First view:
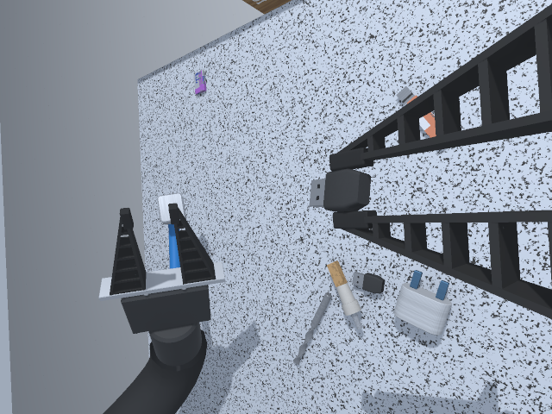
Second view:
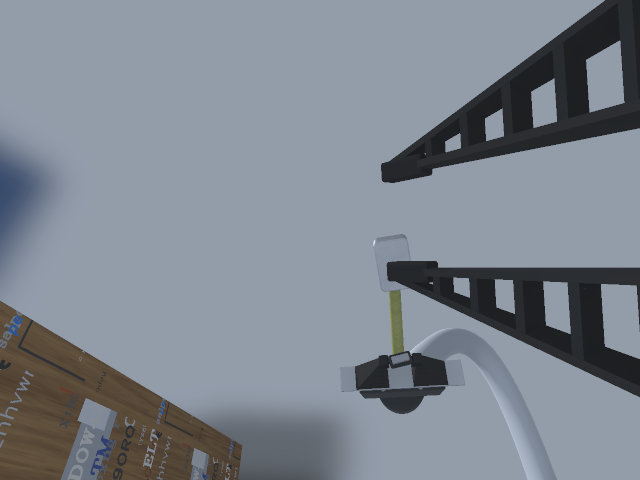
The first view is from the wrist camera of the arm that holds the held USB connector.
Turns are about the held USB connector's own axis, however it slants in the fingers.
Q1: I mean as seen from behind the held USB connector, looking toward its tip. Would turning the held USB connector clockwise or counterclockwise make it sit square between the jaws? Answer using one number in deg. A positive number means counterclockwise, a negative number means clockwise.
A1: +10.2
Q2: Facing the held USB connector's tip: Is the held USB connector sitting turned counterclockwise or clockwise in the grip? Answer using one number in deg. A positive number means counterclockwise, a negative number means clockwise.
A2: +10.2
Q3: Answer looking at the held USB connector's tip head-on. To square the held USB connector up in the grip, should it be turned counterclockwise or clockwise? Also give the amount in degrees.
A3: Clockwise, 10.2 deg
